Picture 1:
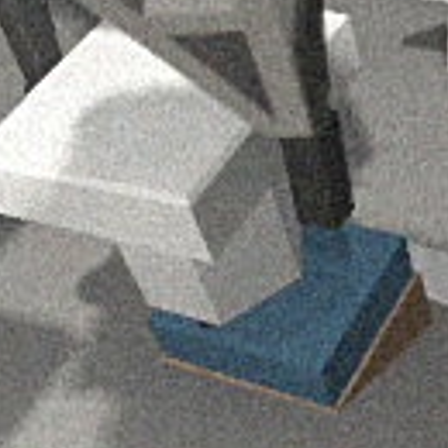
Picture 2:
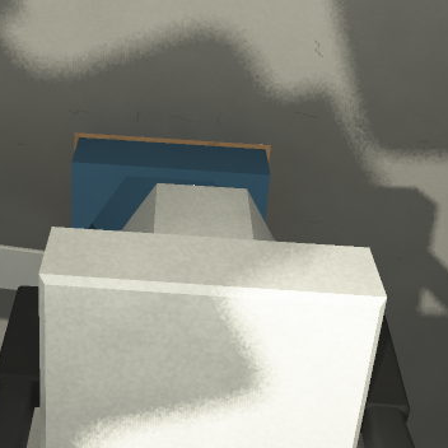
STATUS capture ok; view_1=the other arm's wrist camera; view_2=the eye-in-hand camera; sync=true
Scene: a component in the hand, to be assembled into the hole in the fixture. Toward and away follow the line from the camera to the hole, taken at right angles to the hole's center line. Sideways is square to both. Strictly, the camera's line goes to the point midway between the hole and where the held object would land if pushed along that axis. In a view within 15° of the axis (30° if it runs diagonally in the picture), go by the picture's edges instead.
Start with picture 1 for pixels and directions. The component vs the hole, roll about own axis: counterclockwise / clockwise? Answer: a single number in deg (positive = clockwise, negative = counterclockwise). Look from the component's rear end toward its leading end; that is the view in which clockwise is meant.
0
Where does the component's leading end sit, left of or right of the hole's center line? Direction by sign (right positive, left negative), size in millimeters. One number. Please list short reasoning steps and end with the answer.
Leading end at (225,258), hole at (274,278)
Gap along the axis ≈ 8.4 mm
Pushed straight in, it lands at (237,287)
Its miss has a component of 37.5 px left
Scale that way ≈ 5.11 px/mm
Offset = 37.5 / 5.11 = 7.3 mm
Final answer: -7.3
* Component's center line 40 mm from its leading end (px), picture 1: (158,94)
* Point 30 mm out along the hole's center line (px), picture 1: (231,165)
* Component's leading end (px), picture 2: (196,250)
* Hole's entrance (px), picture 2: (165,242)
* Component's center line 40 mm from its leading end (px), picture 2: (199,405)
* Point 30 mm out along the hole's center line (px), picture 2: (160,340)
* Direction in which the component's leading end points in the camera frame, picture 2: [0.05, -0.39, 0.92]
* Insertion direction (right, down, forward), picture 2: [0.06, -0.38, 0.92]
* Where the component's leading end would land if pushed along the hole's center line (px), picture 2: (196,227)
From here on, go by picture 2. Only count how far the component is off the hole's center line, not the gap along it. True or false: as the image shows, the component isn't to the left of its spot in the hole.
True
